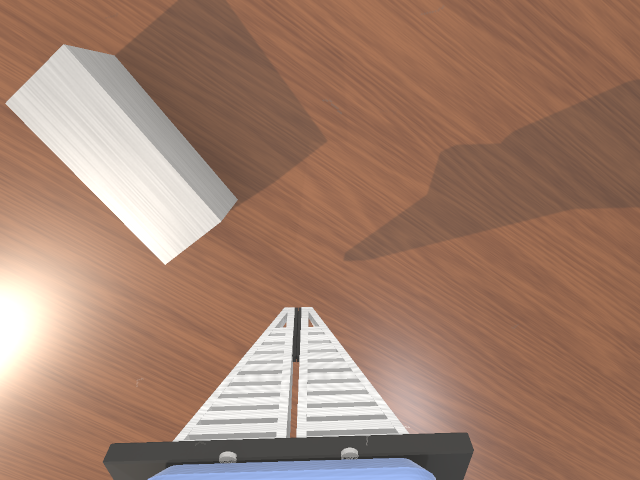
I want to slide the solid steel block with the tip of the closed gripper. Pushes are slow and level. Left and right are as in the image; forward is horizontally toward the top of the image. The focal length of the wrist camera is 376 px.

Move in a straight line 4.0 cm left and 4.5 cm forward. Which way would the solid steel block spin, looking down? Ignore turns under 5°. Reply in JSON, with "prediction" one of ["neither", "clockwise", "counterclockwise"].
{"prediction": "neither"}
